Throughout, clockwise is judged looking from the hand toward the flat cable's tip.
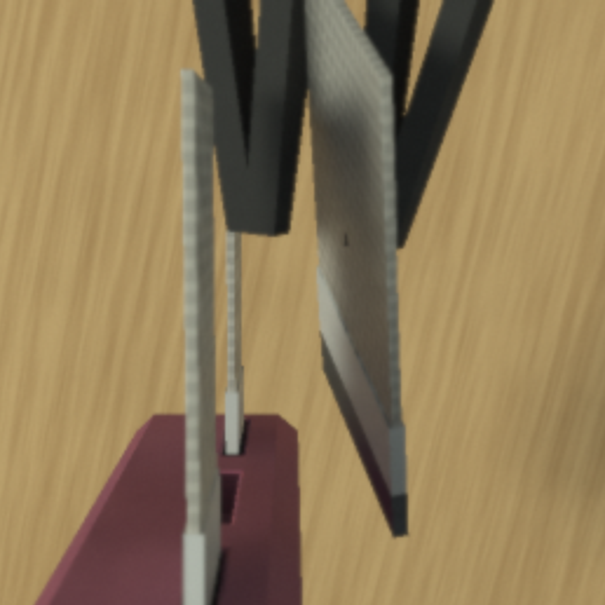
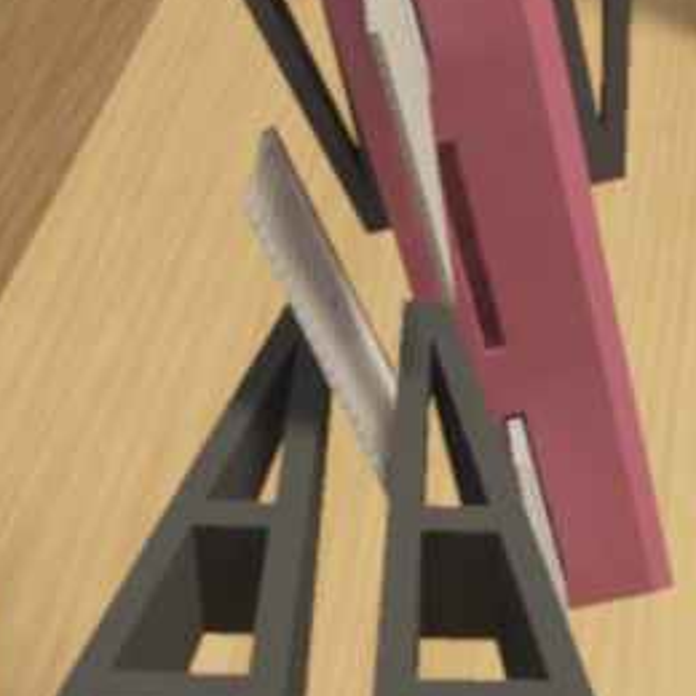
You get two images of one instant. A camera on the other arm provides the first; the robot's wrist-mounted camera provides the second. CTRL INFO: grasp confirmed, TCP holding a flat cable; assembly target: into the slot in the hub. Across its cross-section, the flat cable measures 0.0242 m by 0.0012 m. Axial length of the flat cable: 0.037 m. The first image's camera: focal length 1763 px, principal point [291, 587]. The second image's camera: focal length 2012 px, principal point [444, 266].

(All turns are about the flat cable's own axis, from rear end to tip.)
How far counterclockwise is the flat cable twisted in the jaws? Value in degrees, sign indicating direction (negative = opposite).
25.8
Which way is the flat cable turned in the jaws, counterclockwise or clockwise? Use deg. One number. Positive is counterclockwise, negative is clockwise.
25.8
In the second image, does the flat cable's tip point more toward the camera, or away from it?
Away
